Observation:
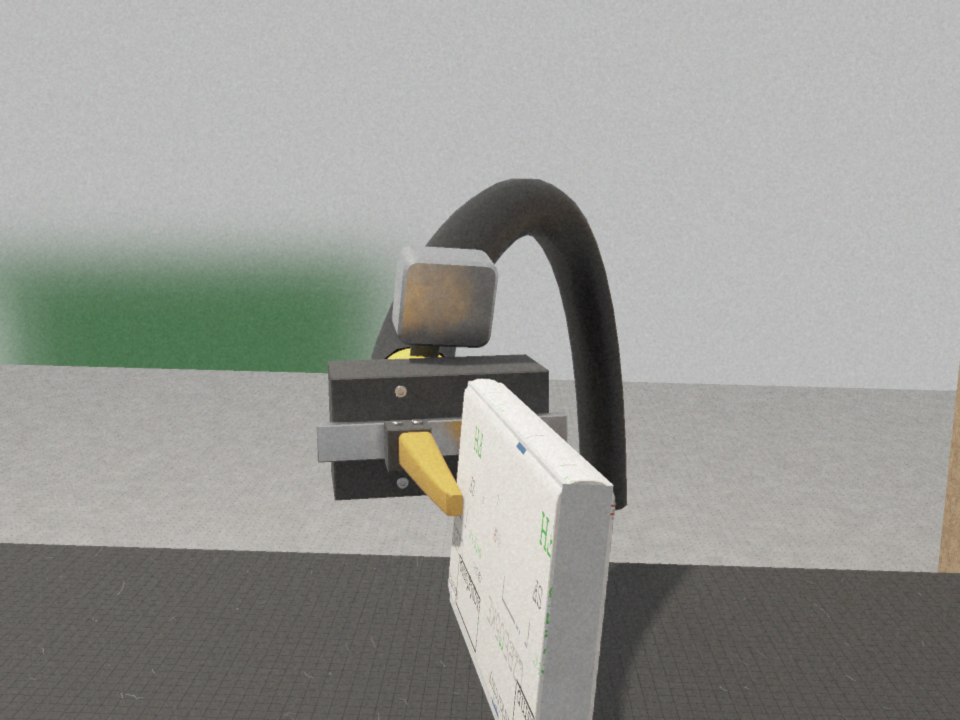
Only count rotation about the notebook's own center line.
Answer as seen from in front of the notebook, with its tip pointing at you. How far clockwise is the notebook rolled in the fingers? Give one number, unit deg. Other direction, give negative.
5
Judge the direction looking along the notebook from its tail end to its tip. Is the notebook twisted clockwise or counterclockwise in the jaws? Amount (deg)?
Counterclockwise, 5°
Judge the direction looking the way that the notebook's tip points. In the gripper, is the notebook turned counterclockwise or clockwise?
Counterclockwise
